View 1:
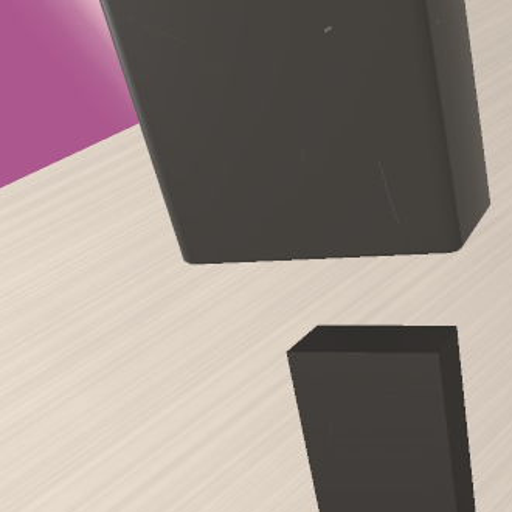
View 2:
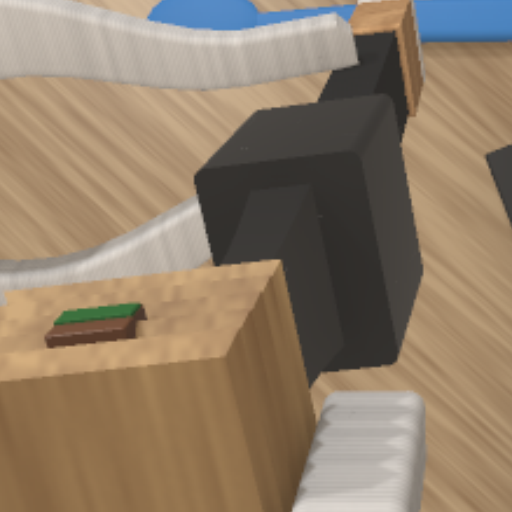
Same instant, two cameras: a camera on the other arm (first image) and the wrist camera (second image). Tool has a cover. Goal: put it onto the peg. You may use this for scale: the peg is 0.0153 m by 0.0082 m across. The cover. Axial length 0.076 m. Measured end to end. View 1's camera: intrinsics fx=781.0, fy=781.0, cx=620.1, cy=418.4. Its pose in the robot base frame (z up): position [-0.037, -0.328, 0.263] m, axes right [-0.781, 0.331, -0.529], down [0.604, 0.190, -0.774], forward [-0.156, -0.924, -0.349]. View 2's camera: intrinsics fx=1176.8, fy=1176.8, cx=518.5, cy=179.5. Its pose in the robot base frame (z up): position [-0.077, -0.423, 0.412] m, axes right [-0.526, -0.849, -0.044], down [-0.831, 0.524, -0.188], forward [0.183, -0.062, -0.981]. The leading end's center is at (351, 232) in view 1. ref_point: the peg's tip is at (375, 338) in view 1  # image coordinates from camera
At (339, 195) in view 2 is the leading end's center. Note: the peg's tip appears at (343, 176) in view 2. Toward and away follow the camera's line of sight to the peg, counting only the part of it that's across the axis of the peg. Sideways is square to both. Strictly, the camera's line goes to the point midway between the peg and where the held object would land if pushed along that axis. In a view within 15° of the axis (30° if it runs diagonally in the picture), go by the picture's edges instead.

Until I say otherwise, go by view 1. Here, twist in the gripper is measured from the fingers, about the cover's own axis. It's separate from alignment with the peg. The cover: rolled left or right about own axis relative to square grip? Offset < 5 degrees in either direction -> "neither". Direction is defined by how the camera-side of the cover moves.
right

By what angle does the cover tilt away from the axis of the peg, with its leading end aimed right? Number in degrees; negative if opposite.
3

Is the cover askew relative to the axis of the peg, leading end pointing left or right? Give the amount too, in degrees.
3 degrees right

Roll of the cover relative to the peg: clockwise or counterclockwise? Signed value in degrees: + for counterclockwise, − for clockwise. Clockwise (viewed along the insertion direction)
1

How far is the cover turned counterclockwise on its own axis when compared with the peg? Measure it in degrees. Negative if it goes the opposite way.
1

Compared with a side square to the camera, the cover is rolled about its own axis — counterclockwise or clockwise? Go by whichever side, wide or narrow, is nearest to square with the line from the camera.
clockwise

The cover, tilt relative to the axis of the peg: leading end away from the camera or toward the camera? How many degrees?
2 degrees away

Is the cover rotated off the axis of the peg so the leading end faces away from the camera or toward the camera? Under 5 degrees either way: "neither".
neither

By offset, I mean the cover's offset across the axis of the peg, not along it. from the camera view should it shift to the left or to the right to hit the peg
to the right

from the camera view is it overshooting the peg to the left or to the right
to the left

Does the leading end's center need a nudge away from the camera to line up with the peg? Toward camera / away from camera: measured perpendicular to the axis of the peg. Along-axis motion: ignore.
no

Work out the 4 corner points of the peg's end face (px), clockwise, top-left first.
(286, 351), (317, 324), (456, 325), (438, 353)

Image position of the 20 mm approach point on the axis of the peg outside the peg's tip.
(344, 134)

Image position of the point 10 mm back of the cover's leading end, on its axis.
(328, 125)

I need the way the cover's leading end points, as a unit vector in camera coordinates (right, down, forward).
[0.05, 0.88, 0.48]

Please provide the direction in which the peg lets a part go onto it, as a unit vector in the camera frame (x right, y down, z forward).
[0.00, 0.90, 0.44]

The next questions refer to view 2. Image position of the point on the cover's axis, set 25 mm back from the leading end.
(297, 272)

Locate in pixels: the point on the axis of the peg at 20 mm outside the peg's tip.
(322, 233)

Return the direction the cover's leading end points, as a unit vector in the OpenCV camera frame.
[0.04, -0.32, 0.95]

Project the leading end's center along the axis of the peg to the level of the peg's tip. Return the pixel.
(349, 167)

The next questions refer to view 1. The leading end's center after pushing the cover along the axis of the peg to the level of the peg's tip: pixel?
(367, 334)

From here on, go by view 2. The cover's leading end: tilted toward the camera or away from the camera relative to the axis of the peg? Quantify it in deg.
1 degree away
